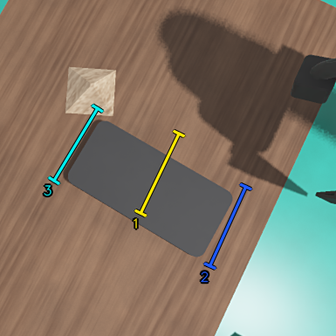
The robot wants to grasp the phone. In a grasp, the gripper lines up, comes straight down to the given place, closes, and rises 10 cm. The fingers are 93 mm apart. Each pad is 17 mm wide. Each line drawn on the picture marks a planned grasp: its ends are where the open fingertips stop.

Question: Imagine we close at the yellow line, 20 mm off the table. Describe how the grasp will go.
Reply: The fingers miss it, and close on air.
